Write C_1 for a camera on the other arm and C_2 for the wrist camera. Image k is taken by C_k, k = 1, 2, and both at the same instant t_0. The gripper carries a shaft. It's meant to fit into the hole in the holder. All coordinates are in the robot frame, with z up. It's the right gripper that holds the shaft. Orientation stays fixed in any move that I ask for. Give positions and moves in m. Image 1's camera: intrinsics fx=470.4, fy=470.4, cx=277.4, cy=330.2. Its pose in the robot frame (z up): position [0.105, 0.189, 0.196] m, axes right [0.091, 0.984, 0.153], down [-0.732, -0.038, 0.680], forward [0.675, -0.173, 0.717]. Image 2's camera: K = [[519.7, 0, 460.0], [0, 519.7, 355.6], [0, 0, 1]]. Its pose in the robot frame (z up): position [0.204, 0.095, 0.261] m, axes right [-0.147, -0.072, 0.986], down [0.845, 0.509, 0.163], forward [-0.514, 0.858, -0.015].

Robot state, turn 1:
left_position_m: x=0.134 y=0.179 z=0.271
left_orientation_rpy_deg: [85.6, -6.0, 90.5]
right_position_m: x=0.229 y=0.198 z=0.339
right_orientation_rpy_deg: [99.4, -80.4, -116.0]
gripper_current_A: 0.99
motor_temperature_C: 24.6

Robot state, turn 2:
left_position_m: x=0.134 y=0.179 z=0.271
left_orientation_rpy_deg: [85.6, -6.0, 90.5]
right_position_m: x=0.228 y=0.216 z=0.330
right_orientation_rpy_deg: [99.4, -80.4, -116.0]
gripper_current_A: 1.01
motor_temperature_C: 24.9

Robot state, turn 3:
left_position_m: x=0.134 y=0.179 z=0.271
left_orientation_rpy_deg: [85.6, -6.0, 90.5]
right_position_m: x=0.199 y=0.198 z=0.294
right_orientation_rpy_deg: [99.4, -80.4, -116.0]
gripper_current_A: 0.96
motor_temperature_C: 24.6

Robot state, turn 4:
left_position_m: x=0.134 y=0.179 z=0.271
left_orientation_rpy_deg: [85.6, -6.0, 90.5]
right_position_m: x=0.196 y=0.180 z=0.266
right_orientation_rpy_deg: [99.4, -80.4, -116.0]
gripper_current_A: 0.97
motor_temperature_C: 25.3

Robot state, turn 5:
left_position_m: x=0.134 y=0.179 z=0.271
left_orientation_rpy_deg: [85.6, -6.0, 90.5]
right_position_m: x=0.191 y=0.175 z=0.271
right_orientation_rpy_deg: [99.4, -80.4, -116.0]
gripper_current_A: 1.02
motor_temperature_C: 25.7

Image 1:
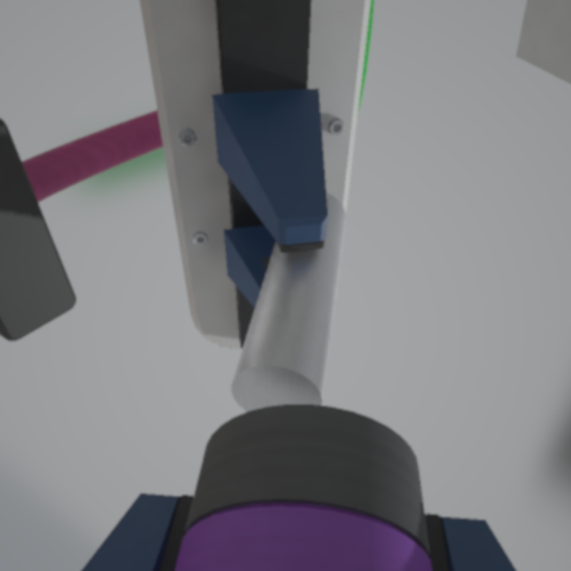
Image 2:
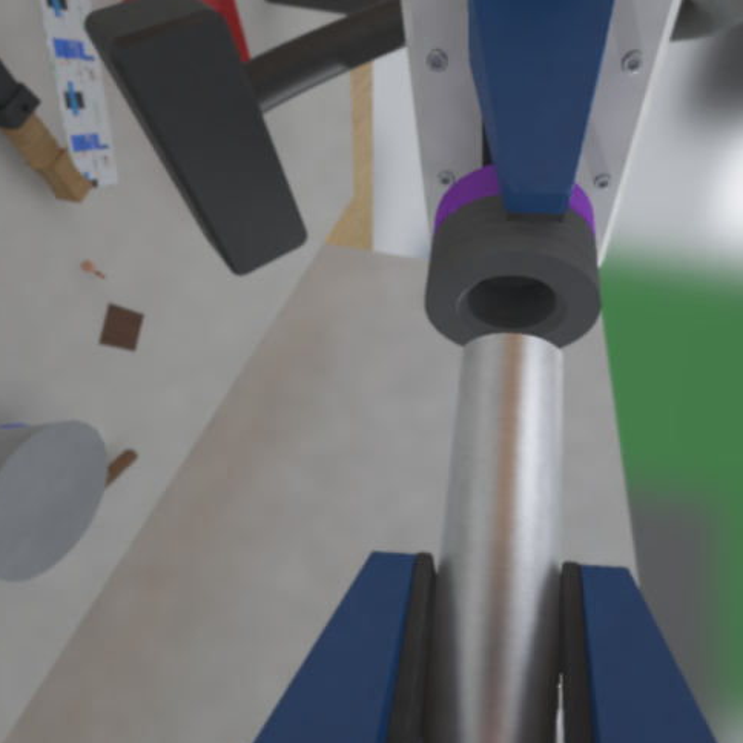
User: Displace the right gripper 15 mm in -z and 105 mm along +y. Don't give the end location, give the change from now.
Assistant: x=0.000 y=0.105 z=-0.015
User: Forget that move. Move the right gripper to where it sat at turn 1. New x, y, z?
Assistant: x=0.229 y=0.198 z=0.339
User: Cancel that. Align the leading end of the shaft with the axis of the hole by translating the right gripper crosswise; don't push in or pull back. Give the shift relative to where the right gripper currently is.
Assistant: x=0.000 y=0.007 z=0.001
